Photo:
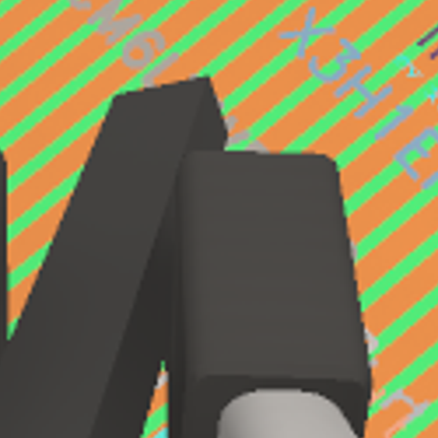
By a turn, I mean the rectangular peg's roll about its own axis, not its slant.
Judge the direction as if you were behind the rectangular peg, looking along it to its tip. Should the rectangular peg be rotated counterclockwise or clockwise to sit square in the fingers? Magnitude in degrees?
20° clockwise

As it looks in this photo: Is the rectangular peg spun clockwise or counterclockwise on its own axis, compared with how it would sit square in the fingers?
Counterclockwise
